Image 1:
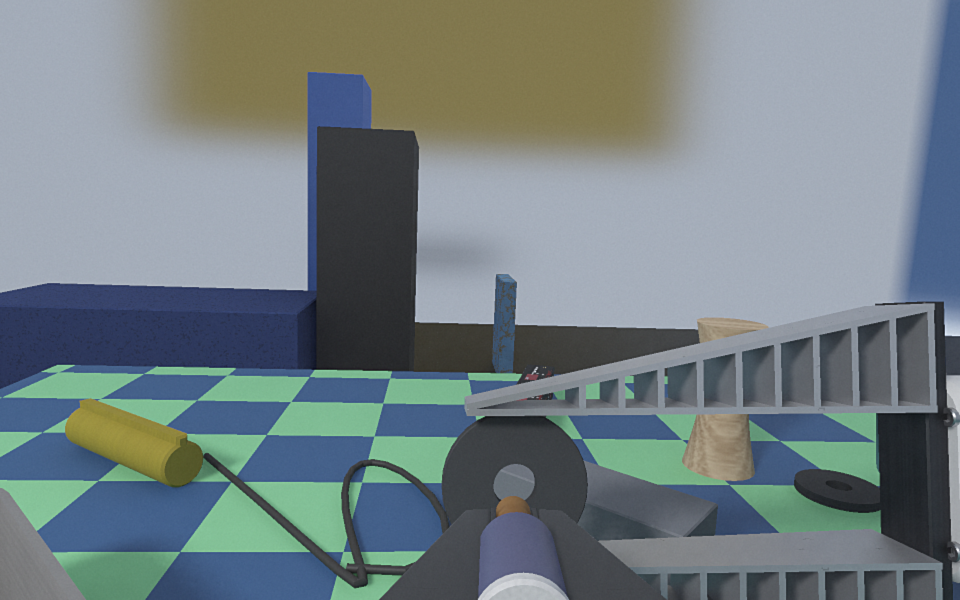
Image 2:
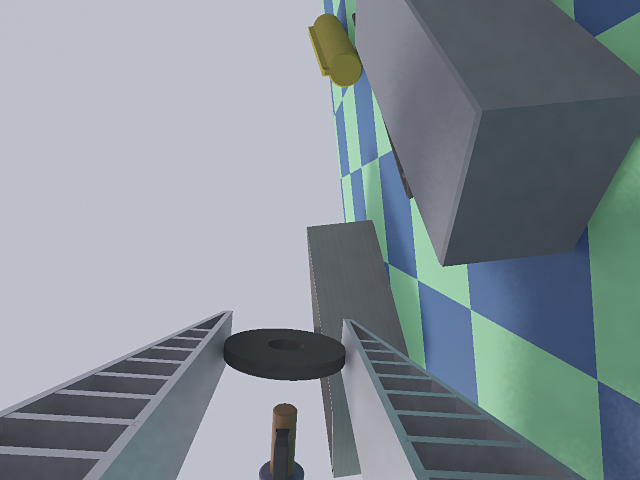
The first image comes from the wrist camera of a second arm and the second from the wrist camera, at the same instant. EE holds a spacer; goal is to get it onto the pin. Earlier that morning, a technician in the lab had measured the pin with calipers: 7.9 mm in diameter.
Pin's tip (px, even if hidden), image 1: x=512, y=512
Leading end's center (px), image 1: x=515, y=486
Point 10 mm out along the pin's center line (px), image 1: x=511, y=499
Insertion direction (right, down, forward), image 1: [-0.02, -0.02, -1.00]
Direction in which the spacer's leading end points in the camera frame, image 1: [0.07, -0.04, -1.00]
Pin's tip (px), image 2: x=285, y=408
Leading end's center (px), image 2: x=284, y=358
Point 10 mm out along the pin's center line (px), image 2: x=286, y=379
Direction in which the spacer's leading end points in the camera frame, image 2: [-0.08, 0.99, 0.07]
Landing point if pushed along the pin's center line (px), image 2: x=281, y=410
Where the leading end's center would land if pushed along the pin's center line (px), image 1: x=518, y=508
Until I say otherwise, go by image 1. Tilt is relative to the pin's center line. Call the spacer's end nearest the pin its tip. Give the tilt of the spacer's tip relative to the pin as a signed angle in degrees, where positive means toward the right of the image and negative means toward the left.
+5°
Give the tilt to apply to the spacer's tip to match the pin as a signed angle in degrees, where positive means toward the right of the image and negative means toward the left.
-5°
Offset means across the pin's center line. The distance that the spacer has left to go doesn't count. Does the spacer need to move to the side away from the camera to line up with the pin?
Yes
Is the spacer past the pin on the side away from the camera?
No
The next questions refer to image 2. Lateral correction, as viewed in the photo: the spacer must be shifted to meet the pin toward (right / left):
Right
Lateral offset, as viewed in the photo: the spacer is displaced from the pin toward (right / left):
Left
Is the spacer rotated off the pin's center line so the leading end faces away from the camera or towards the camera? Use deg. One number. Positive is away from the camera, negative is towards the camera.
-5
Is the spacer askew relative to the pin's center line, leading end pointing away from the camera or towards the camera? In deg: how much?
5° towards
